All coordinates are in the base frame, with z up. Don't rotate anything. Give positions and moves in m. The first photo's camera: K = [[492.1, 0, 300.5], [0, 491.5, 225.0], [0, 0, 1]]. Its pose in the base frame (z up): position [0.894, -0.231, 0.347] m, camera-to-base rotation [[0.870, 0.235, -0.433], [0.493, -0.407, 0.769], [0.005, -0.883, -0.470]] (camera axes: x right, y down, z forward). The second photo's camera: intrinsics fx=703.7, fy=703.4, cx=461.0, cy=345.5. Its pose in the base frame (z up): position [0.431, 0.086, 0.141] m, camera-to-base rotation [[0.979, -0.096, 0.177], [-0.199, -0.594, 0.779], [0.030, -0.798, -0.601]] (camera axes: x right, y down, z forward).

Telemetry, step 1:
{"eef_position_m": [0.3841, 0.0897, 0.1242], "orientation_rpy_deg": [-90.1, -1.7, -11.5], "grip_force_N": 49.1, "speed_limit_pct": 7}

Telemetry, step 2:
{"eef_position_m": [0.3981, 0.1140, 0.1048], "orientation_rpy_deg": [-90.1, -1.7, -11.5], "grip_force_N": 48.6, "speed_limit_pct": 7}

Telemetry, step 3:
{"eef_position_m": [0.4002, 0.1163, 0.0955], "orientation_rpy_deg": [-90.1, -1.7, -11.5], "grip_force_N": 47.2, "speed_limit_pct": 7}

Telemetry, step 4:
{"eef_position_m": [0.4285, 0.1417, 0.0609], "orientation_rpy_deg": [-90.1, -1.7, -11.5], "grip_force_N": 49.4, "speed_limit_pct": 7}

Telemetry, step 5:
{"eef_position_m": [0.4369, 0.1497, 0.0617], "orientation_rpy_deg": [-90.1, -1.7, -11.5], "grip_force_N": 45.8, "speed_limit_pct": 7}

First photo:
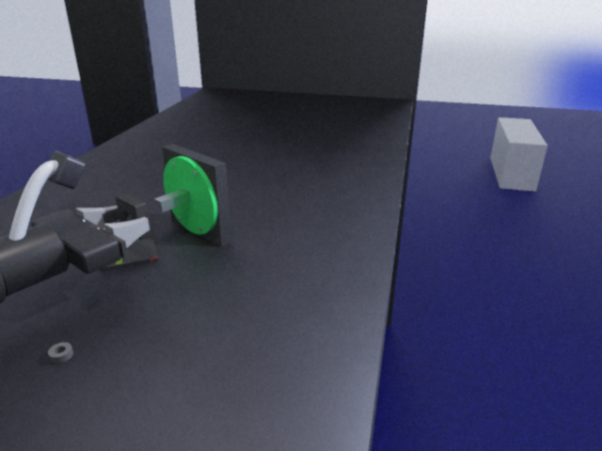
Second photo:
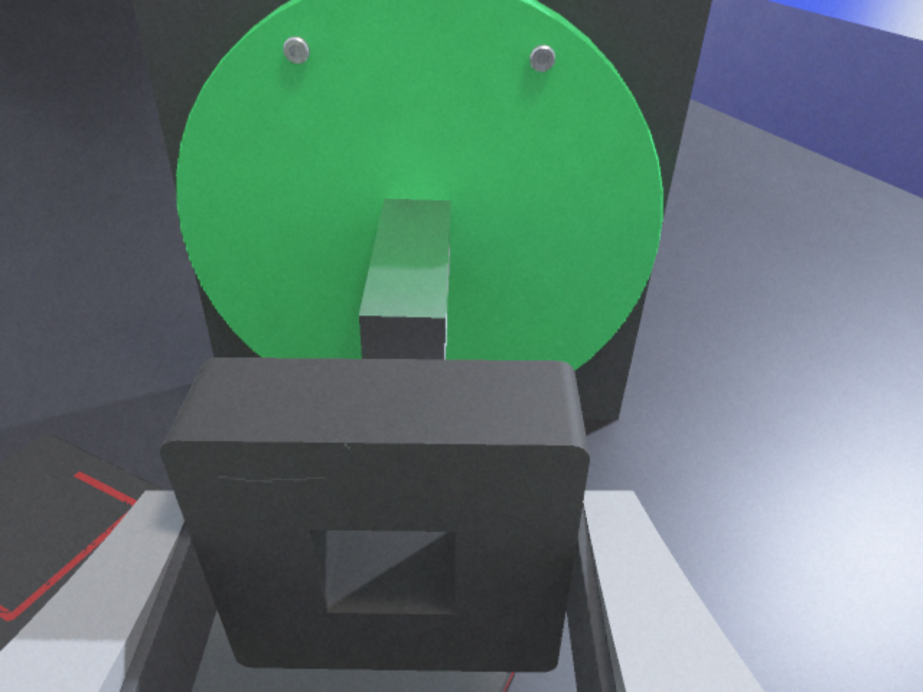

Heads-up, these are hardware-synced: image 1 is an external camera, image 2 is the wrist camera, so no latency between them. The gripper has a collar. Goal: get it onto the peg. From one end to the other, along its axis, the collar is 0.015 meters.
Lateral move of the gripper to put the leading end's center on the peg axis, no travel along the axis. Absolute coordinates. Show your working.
Now at [0.4369, 0.1497, 0.0617]
Move by [-0.0013, 0.0003, 0.0012]
x: 0.4369 - 0.0013 = 0.4356
y: 0.1497 + 0.0003 = 0.1500
z: 0.0617 + 0.0012 = 0.0629
Answer: [0.4356, 0.1500, 0.0629]
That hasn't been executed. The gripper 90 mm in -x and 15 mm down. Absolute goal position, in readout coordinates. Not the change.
[0.3469, 0.1497, 0.0467]
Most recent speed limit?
7%
